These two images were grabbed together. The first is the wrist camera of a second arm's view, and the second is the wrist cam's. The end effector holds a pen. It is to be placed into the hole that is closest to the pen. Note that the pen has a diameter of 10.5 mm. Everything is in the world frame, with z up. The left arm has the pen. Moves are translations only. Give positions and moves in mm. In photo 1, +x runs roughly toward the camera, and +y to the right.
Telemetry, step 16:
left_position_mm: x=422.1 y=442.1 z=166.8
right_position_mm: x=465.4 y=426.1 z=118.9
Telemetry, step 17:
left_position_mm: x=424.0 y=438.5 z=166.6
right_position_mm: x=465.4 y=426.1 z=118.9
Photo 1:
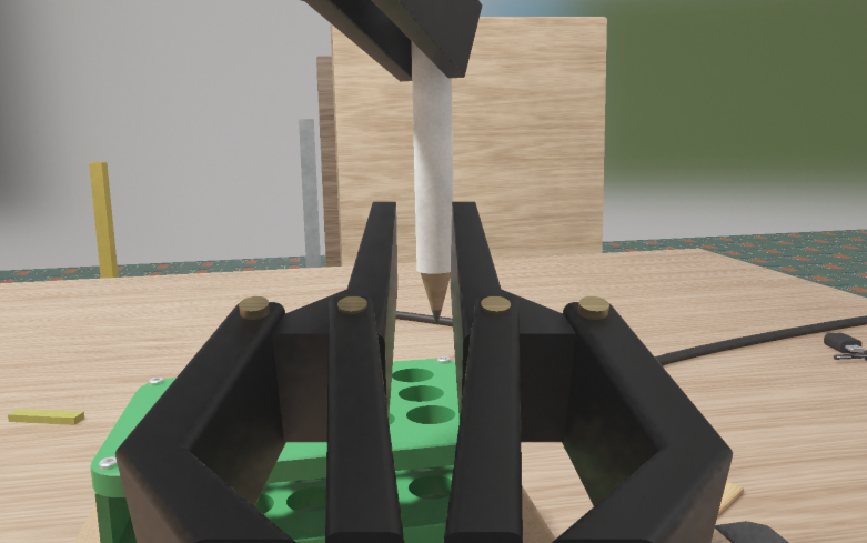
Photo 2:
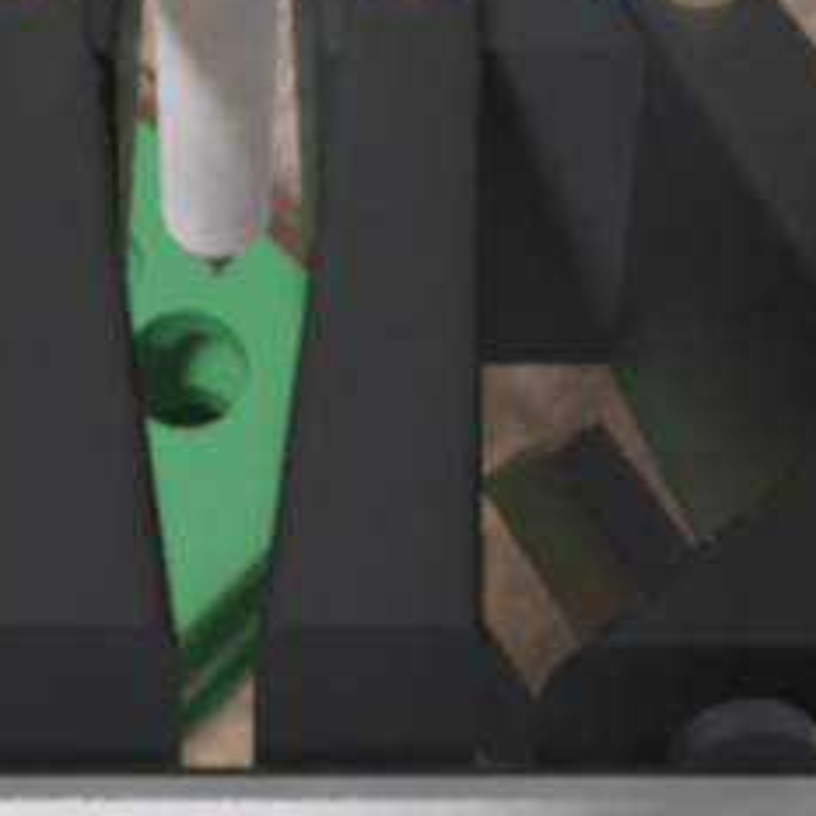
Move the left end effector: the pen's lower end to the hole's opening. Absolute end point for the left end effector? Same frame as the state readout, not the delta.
x=420.7 y=436.8 z=137.9
